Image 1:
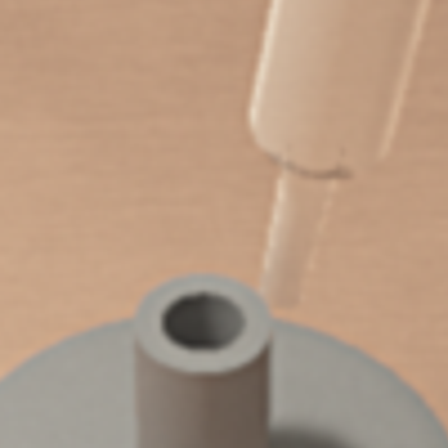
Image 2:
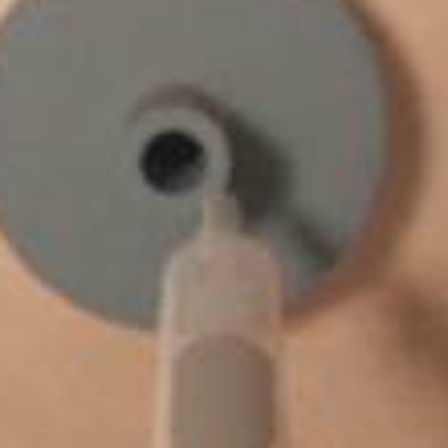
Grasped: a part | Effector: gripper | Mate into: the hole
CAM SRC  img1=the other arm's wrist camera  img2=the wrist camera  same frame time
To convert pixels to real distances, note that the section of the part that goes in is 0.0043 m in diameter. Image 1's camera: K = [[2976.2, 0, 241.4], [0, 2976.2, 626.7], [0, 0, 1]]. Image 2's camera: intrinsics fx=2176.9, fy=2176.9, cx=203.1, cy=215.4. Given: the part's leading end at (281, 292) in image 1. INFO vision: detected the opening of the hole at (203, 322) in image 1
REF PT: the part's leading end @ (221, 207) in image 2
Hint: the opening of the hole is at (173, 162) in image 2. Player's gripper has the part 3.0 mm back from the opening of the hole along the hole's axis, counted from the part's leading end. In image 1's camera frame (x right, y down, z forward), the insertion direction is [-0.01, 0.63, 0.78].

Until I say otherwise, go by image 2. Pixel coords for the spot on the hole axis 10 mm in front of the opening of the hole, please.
(171, 179)
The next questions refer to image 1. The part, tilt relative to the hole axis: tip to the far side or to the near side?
Far side
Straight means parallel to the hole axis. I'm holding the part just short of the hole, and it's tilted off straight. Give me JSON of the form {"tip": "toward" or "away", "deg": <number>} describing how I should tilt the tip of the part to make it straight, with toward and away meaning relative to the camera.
{"tip": "toward", "deg": 7}
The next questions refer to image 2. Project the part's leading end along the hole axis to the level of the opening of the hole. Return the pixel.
(221, 202)
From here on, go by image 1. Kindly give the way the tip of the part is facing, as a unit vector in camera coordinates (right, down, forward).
[-0.13, 0.52, 0.84]
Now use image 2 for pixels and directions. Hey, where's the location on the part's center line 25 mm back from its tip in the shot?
(221, 306)
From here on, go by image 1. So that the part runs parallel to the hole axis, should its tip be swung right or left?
Right
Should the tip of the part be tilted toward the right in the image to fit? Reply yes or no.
yes
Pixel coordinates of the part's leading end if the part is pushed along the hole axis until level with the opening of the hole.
(280, 319)
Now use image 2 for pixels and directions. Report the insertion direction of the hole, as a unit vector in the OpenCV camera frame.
[0.01, -0.19, 0.98]
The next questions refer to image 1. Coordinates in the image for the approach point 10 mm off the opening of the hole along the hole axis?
(203, 231)
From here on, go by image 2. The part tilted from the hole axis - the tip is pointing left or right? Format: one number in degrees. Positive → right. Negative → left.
0
